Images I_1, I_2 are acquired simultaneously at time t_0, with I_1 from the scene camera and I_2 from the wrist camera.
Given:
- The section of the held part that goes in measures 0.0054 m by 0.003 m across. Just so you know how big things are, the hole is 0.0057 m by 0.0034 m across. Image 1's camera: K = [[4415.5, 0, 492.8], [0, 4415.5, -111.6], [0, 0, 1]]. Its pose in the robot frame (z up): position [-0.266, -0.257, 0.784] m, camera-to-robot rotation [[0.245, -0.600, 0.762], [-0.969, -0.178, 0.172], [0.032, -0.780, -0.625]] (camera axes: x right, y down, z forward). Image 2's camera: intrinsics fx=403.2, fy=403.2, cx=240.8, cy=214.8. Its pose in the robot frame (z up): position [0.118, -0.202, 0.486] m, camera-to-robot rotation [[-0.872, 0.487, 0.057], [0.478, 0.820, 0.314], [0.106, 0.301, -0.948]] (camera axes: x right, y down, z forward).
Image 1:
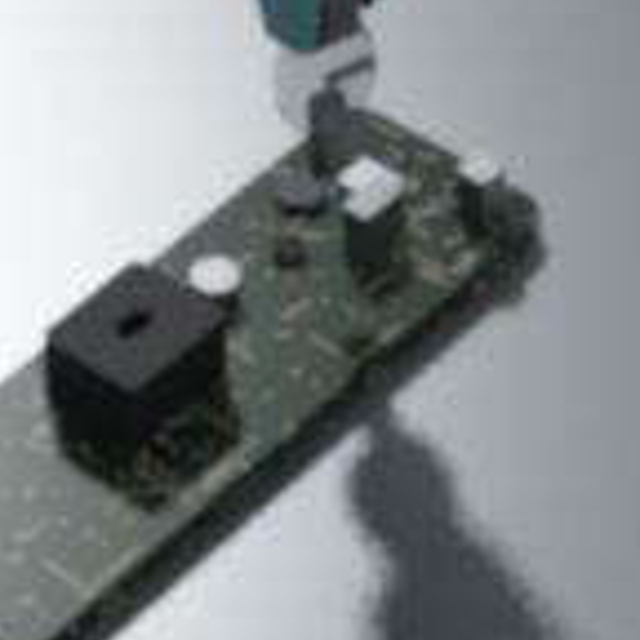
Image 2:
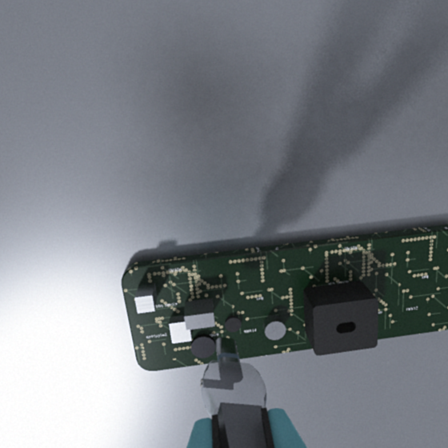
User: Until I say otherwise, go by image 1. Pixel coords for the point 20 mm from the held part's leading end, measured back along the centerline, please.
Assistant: (324, 54)
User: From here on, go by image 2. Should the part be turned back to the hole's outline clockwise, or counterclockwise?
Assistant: counterclockwise
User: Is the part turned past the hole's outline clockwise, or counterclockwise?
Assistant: clockwise
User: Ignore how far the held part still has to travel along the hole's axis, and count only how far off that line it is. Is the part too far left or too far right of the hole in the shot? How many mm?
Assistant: Left, 31.5 mm
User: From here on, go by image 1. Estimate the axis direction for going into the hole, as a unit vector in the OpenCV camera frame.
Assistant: [-0.03, 0.78, 0.62]
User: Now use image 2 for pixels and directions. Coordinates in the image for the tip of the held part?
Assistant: (225, 342)
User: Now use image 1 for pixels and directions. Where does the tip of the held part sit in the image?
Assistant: (329, 170)
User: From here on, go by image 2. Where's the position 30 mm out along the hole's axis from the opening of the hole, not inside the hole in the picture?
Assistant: (397, 409)
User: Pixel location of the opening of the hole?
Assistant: (346, 327)
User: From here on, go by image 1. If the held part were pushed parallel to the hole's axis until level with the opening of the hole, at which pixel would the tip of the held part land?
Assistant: (329, 198)
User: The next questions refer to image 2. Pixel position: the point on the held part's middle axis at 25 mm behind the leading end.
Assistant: (239, 420)
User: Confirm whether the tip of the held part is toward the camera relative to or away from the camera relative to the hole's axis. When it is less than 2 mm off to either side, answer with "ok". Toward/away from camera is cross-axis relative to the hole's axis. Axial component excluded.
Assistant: Toward
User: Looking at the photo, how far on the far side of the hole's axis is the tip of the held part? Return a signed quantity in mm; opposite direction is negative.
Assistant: -12.4
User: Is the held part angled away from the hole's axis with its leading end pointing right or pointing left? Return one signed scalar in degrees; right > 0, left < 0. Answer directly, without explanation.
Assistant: -1
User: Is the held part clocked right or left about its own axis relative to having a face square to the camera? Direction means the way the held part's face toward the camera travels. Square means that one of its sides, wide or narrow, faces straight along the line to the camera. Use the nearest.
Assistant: Right
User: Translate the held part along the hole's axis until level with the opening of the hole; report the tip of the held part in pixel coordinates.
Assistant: (224, 331)
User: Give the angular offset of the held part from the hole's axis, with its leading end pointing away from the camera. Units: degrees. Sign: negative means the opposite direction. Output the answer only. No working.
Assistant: -2
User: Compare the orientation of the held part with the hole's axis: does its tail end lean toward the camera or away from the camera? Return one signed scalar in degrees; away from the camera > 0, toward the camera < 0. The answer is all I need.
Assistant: 2
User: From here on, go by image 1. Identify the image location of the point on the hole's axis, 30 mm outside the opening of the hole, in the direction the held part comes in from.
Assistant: (129, 145)
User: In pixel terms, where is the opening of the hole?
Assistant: (133, 322)
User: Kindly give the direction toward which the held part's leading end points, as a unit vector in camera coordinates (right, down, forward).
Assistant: [0.01, 0.77, 0.63]
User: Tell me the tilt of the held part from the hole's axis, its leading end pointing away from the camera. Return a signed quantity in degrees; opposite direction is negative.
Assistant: 0
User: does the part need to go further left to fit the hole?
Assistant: yes
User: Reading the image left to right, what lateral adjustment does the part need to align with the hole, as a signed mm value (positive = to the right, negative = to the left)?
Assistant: -25.1 mm
